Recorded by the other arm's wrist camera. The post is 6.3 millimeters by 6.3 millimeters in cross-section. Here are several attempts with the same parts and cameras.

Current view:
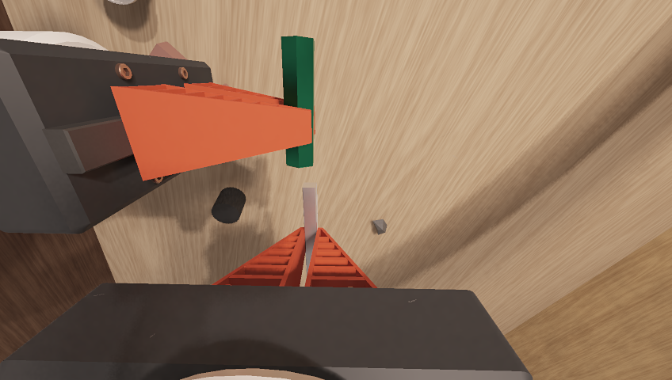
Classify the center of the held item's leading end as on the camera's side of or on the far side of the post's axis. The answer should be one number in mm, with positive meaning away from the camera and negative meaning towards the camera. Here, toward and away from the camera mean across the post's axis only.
-1.3

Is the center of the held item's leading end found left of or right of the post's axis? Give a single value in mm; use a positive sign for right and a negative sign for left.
-3.8

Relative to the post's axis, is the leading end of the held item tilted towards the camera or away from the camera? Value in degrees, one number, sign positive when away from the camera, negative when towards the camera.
-2

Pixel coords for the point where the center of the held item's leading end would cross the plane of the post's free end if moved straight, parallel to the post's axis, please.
(301, 186)

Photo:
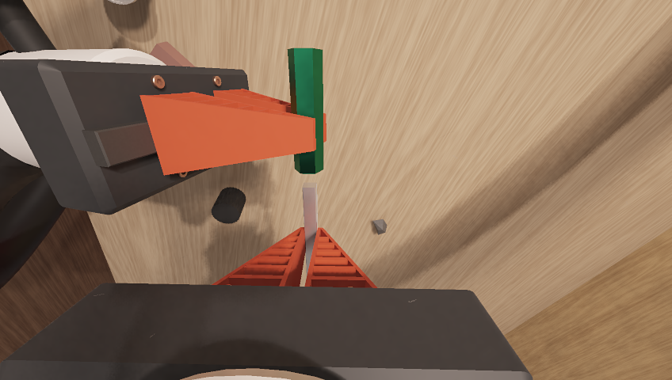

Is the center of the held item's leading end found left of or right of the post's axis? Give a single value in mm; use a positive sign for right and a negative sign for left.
0.0

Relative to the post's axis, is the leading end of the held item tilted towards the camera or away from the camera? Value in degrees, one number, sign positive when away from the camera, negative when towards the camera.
0

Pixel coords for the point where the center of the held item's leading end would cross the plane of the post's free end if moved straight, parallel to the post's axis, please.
(309, 184)

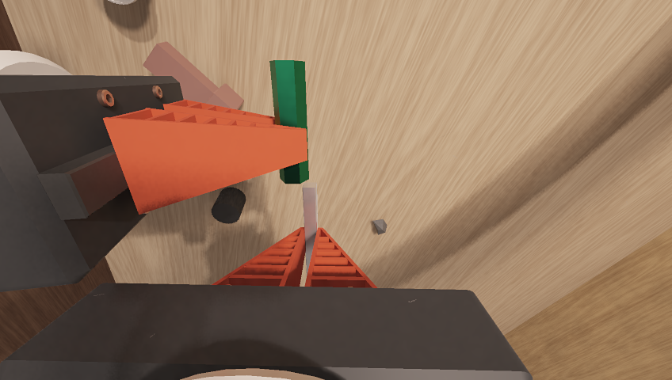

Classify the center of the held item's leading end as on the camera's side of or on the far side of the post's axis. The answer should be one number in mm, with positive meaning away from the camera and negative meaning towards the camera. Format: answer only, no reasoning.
-1.0

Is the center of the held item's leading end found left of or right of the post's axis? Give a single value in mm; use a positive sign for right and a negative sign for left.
-6.9

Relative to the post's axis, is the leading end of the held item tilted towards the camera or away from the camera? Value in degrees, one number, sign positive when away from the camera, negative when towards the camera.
0

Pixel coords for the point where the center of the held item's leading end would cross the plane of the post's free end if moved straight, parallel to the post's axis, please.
(295, 186)

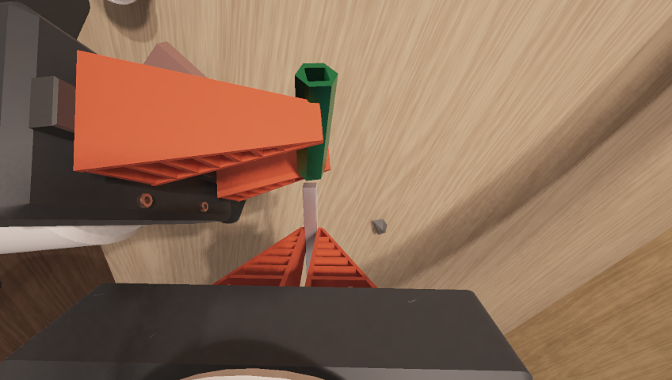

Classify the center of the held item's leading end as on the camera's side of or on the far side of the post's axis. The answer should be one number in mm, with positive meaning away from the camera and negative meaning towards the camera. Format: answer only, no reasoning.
1.1

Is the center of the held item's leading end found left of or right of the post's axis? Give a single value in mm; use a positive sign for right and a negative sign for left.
1.0

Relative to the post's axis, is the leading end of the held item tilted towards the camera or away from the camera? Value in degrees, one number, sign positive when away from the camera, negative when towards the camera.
33

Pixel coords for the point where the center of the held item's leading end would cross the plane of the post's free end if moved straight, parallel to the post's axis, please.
(311, 184)

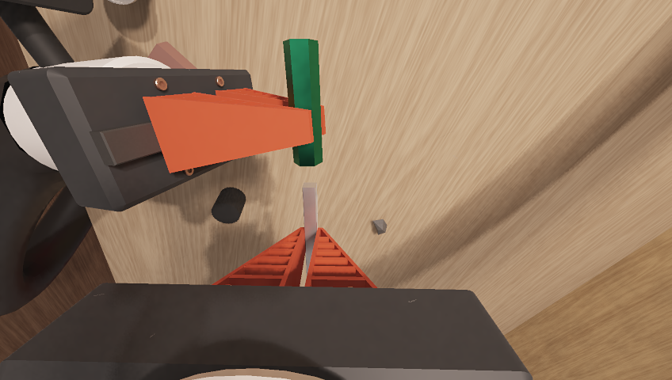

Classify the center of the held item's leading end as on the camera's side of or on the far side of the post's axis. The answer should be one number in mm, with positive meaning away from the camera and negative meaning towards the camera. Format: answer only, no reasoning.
1.5

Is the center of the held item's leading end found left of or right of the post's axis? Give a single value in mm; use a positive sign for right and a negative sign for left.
-0.3

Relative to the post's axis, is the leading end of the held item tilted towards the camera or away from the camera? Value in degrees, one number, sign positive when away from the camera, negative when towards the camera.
0

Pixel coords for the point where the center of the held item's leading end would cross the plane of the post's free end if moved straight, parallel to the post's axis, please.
(309, 183)

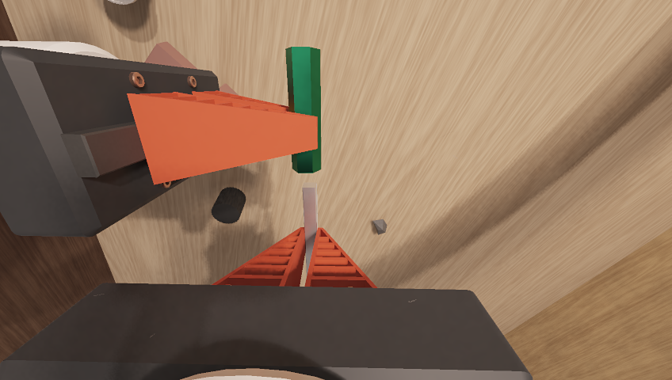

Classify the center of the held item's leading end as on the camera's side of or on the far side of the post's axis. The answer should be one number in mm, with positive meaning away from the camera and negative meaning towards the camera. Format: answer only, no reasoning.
-0.4

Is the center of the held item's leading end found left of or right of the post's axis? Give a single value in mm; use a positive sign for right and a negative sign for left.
-1.1

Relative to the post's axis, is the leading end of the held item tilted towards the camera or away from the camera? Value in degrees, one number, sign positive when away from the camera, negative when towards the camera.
-2

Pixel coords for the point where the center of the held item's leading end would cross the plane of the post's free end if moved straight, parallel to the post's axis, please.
(307, 185)
